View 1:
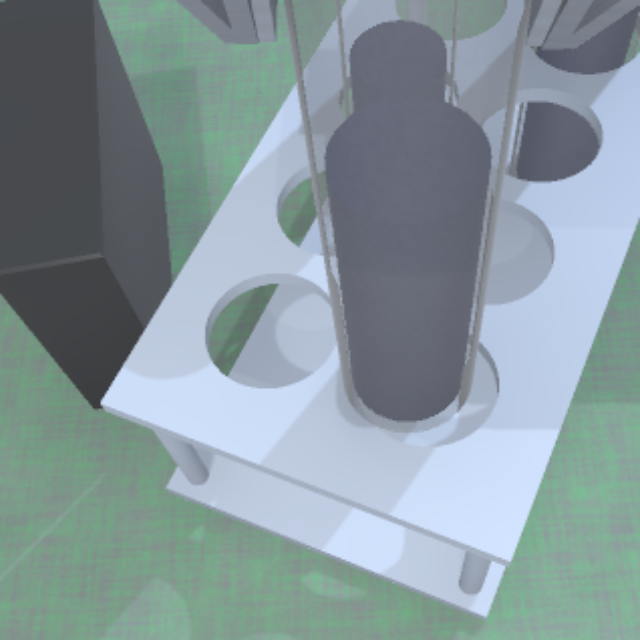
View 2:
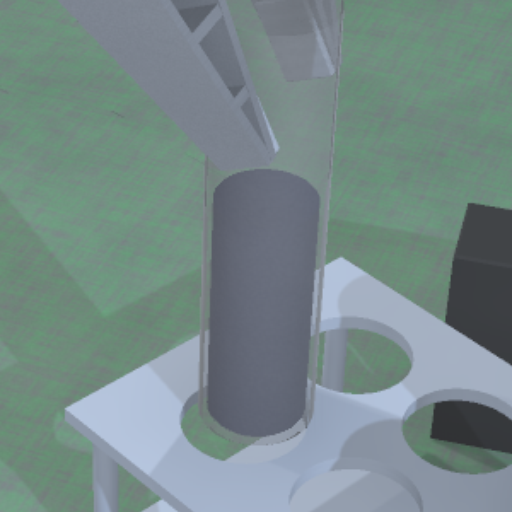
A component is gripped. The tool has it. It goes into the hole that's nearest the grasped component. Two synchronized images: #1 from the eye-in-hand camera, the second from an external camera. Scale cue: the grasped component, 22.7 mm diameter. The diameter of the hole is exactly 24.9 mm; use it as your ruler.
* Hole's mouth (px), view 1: [427, 382]
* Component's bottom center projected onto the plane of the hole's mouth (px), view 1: [407, 378]

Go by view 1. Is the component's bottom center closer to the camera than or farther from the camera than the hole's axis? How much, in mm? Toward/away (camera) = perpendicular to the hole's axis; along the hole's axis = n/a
1 mm farther

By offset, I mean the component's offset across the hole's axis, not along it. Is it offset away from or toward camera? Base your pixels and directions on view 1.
Away
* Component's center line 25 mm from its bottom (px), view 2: [260, 309]
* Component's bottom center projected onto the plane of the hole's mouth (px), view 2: [255, 410]

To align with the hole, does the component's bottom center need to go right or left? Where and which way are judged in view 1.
Right
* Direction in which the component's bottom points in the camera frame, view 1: [0.06, 0.38, 0.92]

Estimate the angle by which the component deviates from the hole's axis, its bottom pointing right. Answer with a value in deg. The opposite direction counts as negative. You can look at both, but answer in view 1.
0
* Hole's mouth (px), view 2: [243, 419]

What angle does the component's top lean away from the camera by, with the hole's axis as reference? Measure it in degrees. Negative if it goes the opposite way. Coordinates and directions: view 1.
0
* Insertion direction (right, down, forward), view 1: [0.06, 0.38, 0.92]
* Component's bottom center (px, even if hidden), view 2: [255, 410]
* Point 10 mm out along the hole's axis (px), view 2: [245, 380]
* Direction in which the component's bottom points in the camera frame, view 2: [-0.06, 0.81, 0.58]
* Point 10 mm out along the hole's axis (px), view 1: [429, 352]
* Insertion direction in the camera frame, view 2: [-0.06, 0.81, 0.58]
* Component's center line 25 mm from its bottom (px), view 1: [407, 291]
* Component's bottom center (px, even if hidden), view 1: [407, 377]
